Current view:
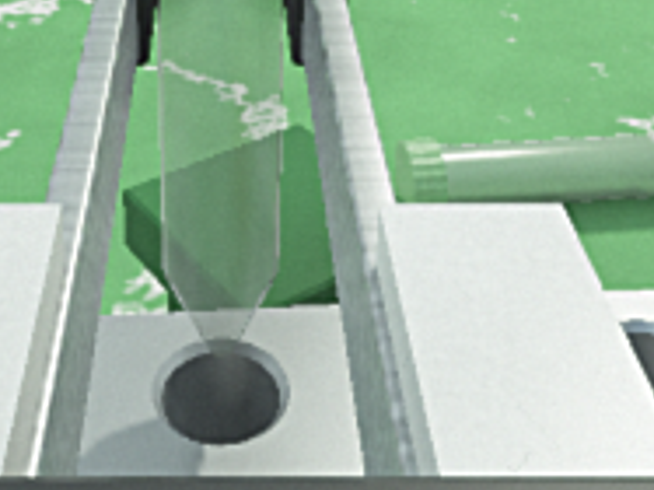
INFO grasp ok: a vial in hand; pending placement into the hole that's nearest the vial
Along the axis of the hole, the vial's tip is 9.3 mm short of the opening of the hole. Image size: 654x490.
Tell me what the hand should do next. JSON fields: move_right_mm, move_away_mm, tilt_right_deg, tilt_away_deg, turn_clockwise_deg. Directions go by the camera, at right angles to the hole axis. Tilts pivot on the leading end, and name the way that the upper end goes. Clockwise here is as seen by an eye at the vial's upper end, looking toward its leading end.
{"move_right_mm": 0.0, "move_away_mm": -0.2, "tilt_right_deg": 0, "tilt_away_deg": 0, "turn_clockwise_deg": 0}
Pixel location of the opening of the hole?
[220, 388]
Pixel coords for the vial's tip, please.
[220, 345]
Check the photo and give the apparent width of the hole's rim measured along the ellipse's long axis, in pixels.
119 px
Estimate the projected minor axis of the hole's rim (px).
93 px
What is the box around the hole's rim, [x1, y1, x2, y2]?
[161, 344, 280, 437]
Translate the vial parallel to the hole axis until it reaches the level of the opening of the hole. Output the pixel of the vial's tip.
[220, 387]
